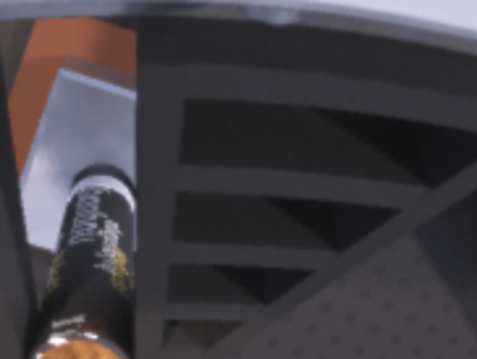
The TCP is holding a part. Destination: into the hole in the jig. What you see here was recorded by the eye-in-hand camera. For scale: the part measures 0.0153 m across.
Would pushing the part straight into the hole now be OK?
Yes. It's lined up and straight, so slide it straight in.

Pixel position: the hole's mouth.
[101, 194]

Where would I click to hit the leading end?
[100, 204]

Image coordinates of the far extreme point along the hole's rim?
[98, 224]

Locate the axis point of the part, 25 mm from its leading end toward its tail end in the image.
[96, 239]

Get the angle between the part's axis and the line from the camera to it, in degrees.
17

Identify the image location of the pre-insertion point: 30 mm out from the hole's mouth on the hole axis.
[97, 232]

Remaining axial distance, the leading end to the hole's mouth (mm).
9.7 mm

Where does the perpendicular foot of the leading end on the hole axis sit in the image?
[100, 205]

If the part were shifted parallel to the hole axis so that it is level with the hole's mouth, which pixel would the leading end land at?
[101, 193]

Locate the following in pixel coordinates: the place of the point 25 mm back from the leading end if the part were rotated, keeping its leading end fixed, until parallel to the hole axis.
[96, 239]
